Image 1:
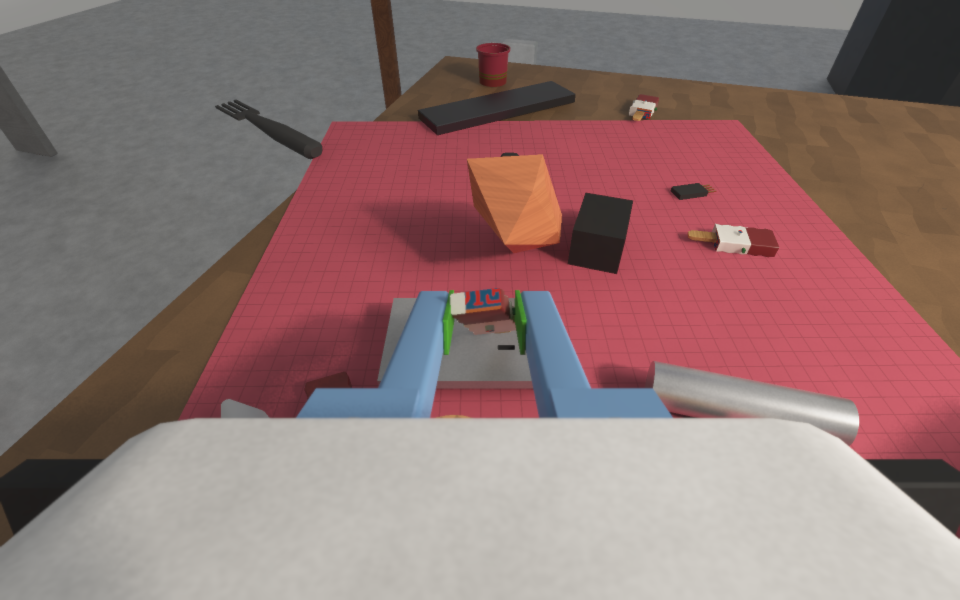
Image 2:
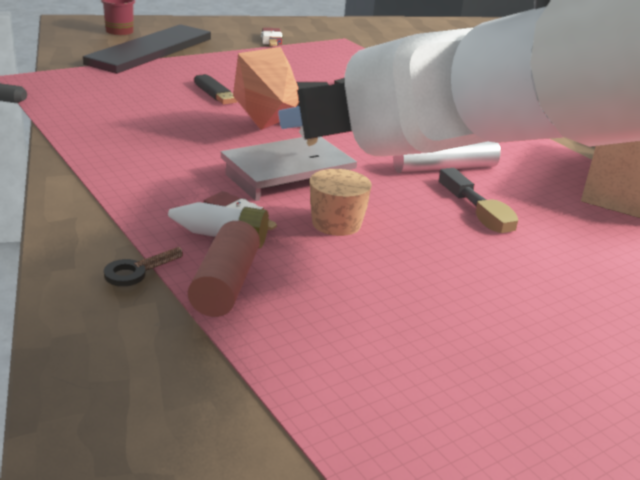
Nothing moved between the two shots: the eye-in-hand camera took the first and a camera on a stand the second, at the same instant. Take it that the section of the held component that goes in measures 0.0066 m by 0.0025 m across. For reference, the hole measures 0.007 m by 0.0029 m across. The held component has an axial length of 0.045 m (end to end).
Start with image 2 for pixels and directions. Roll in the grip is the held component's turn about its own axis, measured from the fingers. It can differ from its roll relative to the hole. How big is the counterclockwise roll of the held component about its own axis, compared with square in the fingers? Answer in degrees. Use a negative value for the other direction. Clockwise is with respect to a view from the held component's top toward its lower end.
3.7
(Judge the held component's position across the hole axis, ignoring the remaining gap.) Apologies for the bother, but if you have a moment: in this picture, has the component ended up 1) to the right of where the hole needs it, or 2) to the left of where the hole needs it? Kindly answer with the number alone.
2
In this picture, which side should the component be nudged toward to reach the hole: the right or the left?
It should be nudged toward the right.
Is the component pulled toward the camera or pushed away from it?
pushed
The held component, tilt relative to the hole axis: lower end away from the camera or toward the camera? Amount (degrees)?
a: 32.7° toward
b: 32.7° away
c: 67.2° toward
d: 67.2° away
b
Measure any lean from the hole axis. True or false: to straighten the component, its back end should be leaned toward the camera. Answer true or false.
false
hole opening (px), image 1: x=506, y=347
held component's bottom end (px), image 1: x=503, y=330
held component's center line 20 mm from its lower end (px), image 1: x=492, y=319
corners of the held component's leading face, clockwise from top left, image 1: x=498, y=329, x=508, y=328, x=508, y=332, x=498, y=333
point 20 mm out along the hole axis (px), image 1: x=507, y=312
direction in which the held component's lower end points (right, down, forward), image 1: [0.23, 0.26, 0.94]
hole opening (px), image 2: x=314, y=156
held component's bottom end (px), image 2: x=311, y=144
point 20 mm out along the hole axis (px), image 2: x=316, y=126
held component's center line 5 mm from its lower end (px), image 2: x=312, y=140
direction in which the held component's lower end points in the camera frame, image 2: [-0.13, 0.45, 0.88]
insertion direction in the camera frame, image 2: [-0.08, 0.86, 0.50]
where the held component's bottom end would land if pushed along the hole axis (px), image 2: x=310, y=155
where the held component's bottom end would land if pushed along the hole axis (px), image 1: x=503, y=343
